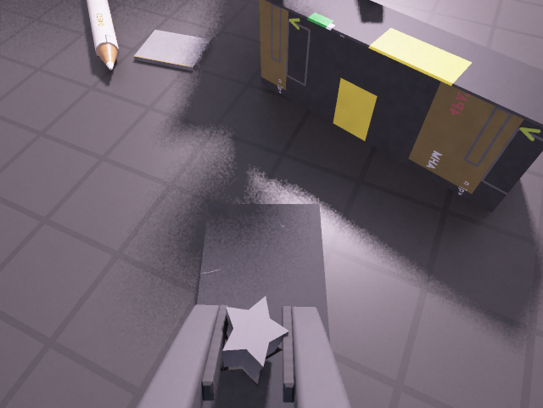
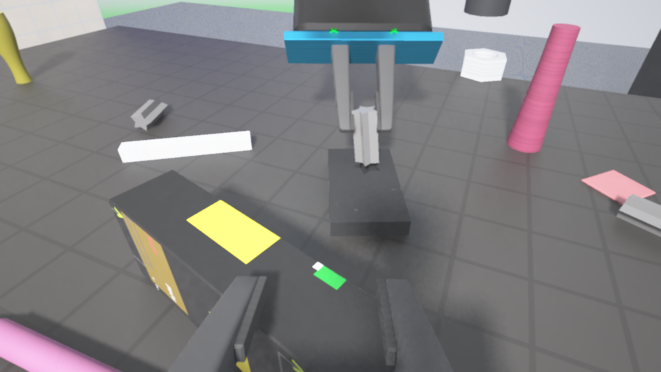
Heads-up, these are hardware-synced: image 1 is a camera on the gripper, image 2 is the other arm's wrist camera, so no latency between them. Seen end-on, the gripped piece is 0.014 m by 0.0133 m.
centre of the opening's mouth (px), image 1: (248, 350)
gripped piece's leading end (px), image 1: (247, 350)
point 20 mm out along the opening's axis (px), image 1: (243, 327)
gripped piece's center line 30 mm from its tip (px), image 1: (253, 330)
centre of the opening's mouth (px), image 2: (367, 165)
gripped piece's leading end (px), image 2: (367, 160)
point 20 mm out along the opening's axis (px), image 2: (369, 135)
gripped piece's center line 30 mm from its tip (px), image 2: (365, 110)
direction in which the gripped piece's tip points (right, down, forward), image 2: [0.09, 0.86, 0.49]
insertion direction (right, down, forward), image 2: [-0.01, 0.81, 0.59]
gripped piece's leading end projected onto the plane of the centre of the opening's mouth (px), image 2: (367, 164)
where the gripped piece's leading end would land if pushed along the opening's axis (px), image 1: (247, 353)
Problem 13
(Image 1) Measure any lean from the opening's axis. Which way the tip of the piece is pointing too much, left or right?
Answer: It points too much to the left.
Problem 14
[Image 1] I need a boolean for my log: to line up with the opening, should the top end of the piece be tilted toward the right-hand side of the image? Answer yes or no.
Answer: no
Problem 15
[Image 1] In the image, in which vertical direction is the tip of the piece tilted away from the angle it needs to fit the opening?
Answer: Up
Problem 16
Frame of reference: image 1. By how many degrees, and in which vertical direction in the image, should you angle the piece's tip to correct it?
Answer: 7° down
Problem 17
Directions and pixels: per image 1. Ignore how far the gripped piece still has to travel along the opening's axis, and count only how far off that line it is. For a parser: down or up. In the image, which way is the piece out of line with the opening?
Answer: down
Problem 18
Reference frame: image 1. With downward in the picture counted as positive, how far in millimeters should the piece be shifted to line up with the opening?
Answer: -0.9 mm
